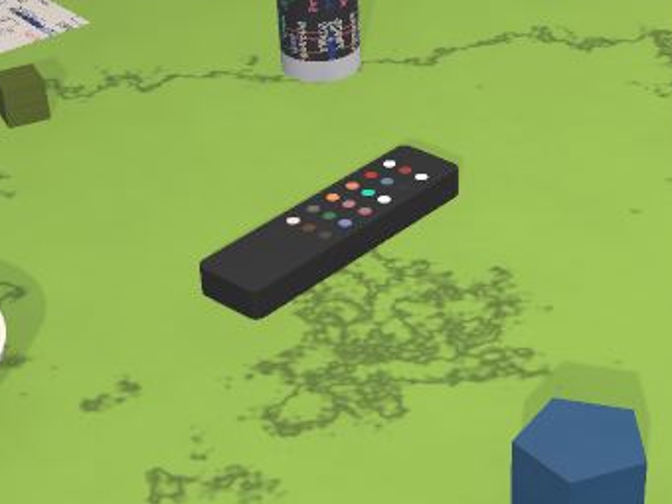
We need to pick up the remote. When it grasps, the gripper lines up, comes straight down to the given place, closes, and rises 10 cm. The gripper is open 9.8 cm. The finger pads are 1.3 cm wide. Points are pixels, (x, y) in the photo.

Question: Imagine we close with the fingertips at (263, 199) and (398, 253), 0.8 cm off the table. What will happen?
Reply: It's held firmly, and lifts cleanly.
